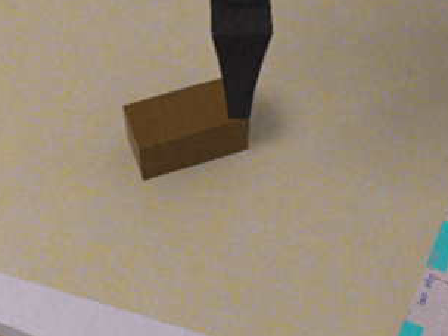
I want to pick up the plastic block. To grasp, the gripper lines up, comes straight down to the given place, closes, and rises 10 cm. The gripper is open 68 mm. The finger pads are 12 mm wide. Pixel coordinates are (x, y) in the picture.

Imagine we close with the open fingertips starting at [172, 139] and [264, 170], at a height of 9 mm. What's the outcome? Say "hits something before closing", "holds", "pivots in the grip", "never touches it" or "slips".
hits something before closing
